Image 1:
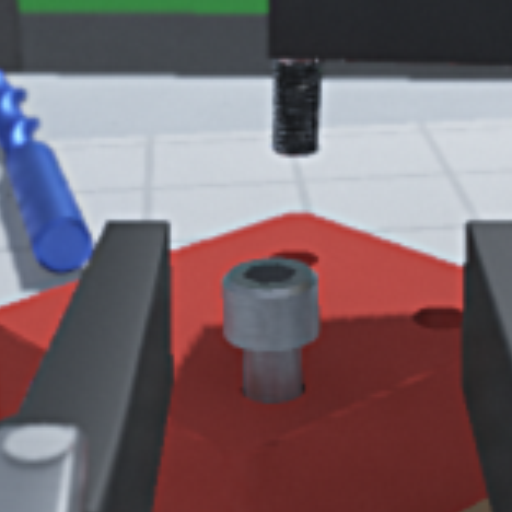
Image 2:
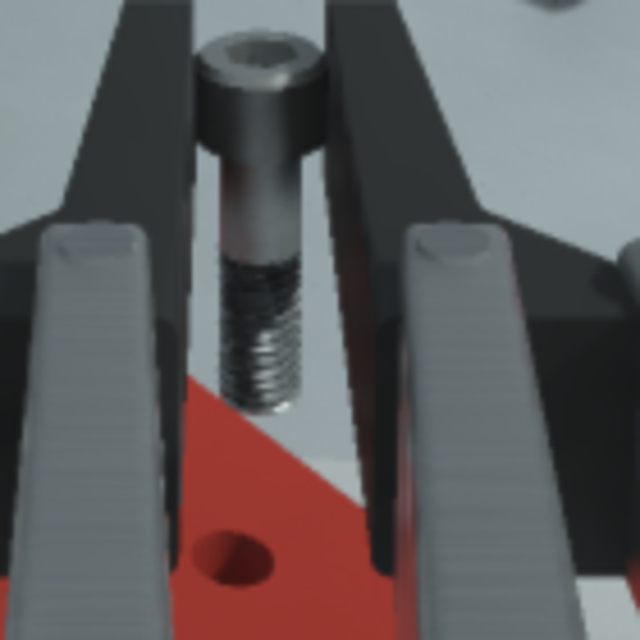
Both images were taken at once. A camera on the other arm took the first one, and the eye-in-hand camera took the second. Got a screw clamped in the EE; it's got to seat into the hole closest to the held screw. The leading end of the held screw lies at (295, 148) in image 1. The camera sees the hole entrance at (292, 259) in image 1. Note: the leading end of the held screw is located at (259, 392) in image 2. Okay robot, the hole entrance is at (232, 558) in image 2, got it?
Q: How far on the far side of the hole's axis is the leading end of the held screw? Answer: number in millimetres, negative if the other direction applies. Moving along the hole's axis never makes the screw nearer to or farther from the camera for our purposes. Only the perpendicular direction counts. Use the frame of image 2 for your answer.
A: -1.0
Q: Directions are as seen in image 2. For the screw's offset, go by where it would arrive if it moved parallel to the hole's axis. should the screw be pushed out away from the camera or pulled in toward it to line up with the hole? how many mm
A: pushed out away from the camera, 1.0 mm
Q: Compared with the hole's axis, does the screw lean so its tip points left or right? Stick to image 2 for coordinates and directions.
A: Right
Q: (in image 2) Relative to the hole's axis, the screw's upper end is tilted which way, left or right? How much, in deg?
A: 7° left
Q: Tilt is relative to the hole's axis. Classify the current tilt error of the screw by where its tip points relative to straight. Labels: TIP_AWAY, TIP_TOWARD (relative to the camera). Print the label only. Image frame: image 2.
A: TIP_AWAY
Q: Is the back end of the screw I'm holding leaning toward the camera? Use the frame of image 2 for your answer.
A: Yes.
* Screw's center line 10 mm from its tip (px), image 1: (297, 89)
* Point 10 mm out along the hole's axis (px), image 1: (291, 200)
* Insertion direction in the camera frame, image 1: [0.03, 0.98, 0.21]
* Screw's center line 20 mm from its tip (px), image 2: (260, 200)
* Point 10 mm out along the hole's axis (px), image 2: (246, 466)
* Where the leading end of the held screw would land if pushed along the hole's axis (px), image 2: (233, 565)
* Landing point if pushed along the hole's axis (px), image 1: (298, 259)
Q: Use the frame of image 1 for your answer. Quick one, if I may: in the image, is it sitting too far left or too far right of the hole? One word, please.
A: right
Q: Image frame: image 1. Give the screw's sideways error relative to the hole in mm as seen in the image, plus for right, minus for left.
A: +1.0 mm
